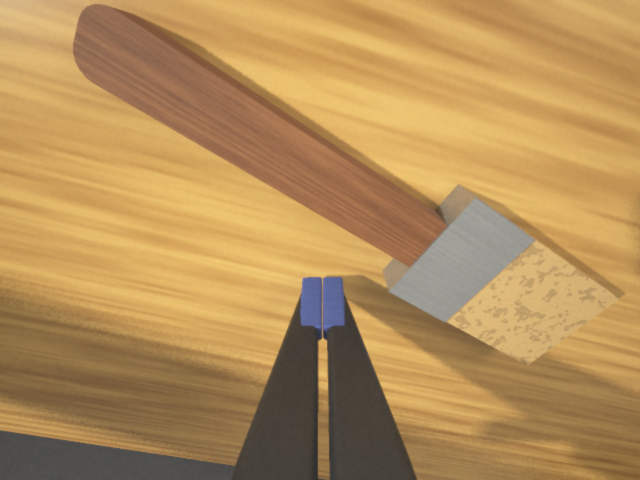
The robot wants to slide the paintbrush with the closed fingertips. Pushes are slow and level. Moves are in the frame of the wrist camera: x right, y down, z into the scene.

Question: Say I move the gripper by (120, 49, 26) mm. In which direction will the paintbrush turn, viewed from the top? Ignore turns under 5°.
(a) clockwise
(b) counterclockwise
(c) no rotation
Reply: c

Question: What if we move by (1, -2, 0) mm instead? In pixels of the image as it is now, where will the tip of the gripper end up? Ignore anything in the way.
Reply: (324, 279)
